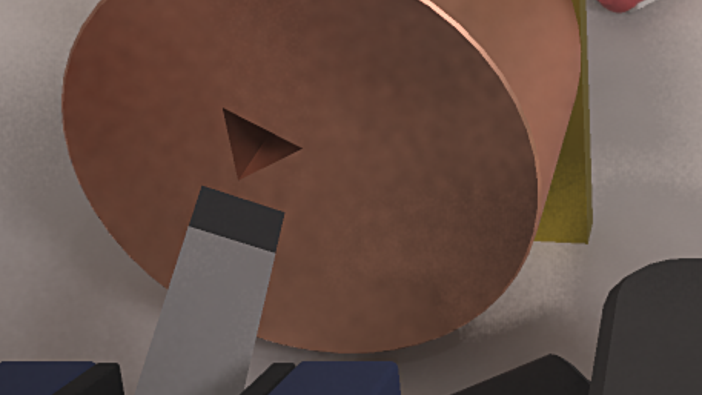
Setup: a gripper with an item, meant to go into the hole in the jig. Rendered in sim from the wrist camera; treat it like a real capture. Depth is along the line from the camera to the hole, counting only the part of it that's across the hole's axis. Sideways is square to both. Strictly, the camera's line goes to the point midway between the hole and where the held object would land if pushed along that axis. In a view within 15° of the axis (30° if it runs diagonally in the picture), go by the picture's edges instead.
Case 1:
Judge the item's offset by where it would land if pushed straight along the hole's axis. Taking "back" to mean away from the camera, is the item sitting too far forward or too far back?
too far forward

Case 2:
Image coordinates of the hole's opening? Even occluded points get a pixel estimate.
(254, 146)

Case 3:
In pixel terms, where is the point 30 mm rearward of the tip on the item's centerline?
(191, 381)

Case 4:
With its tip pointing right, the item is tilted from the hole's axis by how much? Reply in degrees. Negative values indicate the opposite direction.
-10

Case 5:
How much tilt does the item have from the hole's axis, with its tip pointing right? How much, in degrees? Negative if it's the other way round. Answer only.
-10

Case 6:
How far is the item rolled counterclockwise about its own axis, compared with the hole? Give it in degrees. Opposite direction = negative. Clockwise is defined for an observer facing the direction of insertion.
+3

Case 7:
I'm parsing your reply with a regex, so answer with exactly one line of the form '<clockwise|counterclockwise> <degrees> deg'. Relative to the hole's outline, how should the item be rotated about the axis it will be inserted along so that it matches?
clockwise 3 deg

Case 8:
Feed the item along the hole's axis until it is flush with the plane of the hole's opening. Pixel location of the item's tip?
(302, 114)

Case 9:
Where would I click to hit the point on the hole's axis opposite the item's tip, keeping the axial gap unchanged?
(185, 248)

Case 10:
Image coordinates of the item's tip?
(237, 214)
